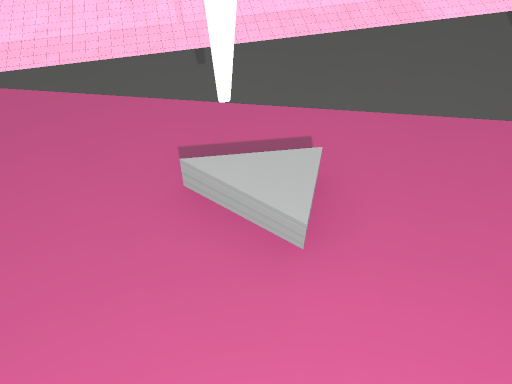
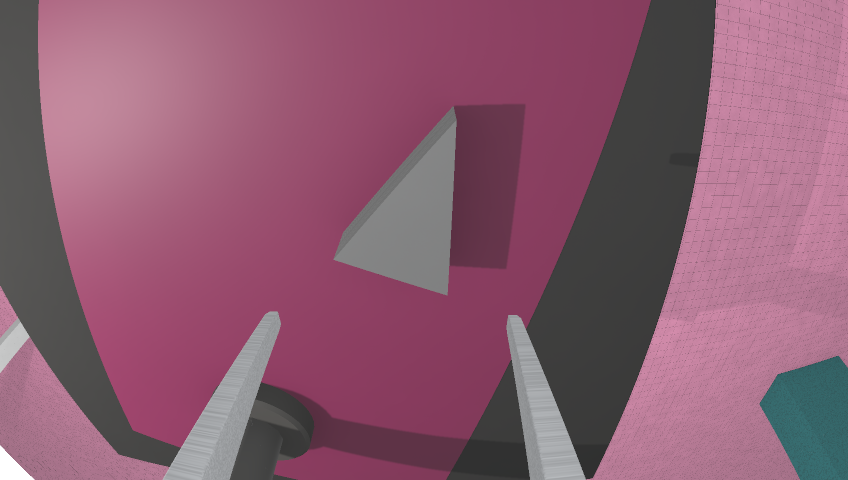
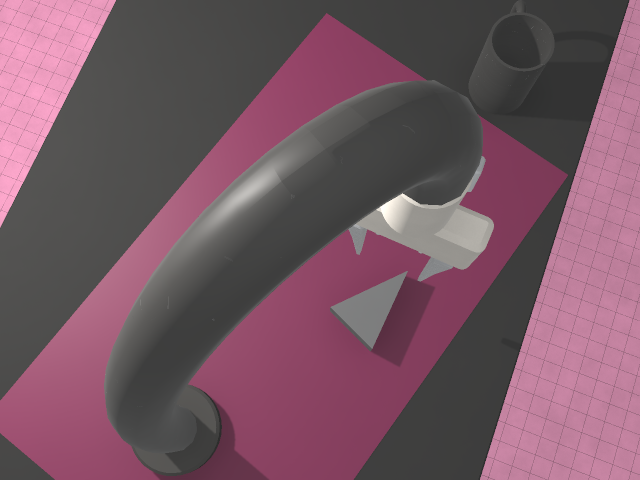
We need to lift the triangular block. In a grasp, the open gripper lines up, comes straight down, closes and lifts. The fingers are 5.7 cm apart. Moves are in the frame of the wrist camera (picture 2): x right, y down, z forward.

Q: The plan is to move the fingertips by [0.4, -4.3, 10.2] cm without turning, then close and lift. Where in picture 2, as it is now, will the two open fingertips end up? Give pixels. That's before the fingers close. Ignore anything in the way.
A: [355, 192] and [473, 192]

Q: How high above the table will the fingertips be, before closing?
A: 1.0 cm

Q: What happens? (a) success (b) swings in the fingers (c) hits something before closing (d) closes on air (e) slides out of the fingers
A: a
